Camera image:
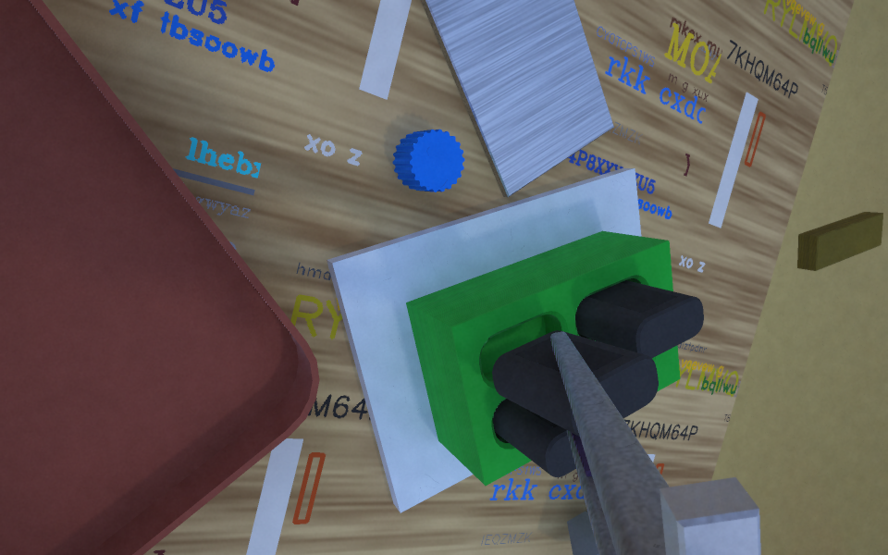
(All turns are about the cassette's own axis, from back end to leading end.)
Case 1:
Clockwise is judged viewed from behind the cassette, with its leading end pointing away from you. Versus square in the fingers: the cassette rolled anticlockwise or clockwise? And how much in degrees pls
0°
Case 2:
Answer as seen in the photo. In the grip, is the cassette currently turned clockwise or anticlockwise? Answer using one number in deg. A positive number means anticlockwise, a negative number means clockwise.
0
